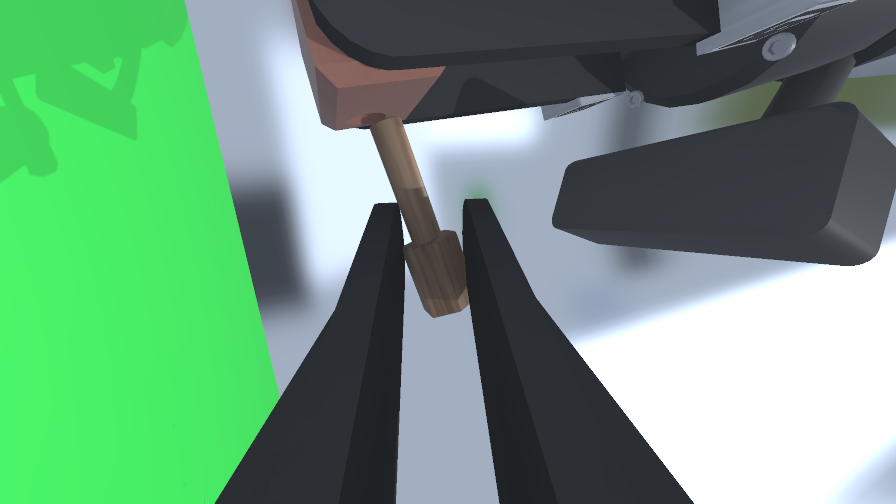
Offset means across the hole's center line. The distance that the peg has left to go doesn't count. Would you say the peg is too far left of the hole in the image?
No
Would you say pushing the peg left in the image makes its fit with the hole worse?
No
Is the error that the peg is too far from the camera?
Yes
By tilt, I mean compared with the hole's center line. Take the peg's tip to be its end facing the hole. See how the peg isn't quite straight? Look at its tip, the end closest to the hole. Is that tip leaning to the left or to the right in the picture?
Left
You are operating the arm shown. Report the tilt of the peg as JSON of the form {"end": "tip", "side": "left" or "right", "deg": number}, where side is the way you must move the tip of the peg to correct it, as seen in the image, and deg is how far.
{"end": "tip", "side": "right", "deg": 6}
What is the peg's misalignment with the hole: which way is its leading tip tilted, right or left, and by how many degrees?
Left, 6 degrees
